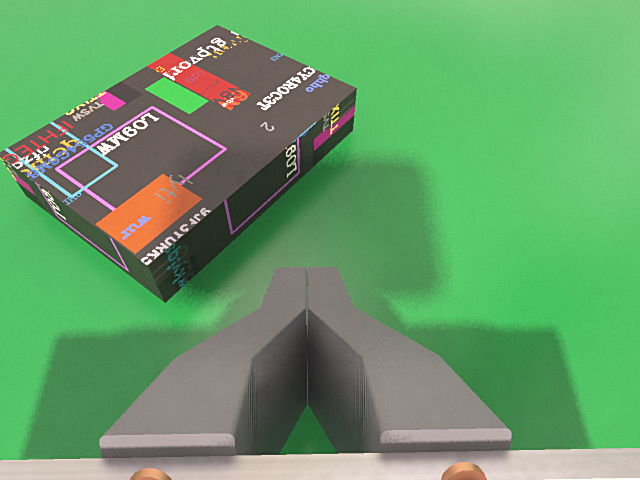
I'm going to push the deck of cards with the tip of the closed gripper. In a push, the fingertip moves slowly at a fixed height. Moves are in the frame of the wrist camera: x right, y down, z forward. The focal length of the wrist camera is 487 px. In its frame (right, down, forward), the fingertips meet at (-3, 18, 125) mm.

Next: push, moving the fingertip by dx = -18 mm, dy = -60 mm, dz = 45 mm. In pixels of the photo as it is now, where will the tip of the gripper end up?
(259, 121)

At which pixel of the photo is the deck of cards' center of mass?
(195, 140)

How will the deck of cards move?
It slides, and turns counterclockwise by about 30° (seen from above).
